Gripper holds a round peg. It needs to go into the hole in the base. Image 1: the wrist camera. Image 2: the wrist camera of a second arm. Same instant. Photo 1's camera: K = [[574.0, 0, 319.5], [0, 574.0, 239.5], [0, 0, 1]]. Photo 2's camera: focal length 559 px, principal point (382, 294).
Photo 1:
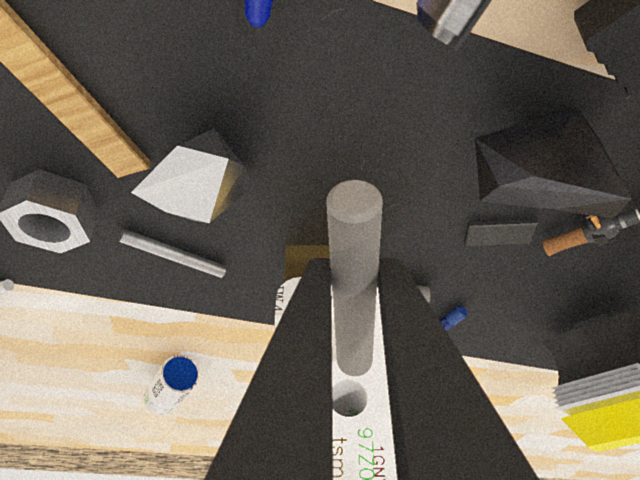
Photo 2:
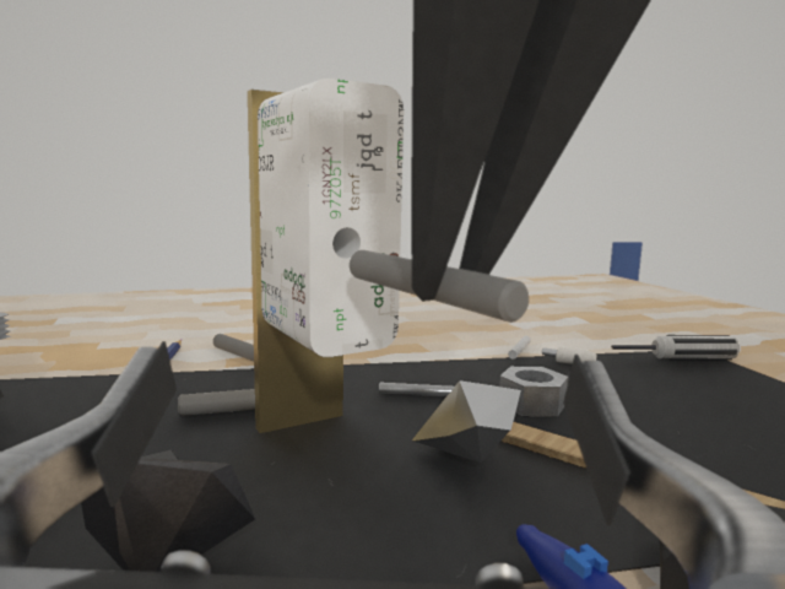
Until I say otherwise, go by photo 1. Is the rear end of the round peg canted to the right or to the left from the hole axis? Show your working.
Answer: Leading end at (354, 361)
50 mm back along its center line: (354, 271)
If it were straight, that would be at (363, 271)
The difference has a component of 8.7 px to the left
At about 4.42 px/mm, that's 8.7 / 4.42 = 2.0 mm
Its rear end leans asin(2.0 / 50) = 2° that way, so its leading end points to the right
Answer: Left
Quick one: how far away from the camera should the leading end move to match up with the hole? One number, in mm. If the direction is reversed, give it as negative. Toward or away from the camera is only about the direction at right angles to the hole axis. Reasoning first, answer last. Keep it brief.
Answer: Photo 1: leading end at (354, 361), hole at (348, 397)
Photo 2: leading end at (360, 264), hole at (346, 243)
Let g be the gap along the axis, d the offset away from photo 1's camera, and s the offset to the right in photo 1
s ≈ 0.9 mm
In photo 1 it looks 10.7 mm out along the axis: 0.34 g + 0.94 d - 0.01 s = 10.7
In photo 2 it looks 6.2 mm out along the axis: 0.47 g + 0.09 d - 0.88 s = 6.2
Solving: g = 13.6 mm, d = 6.5 mm
Answer: -6.5
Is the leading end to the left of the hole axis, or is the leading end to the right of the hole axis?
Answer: Right
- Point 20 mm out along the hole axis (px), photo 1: (350, 372)
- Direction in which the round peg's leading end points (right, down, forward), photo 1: [0.05, 0.58, 0.81]
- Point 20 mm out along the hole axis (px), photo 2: (372, 248)
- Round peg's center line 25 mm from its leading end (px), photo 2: (399, 273)
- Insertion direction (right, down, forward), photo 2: [-0.51, -0.17, 0.84]
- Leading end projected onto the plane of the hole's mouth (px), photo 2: (343, 259)
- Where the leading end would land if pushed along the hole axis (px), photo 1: (353, 378)
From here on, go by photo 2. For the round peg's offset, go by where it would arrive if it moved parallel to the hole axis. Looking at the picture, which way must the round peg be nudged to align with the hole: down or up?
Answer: Up
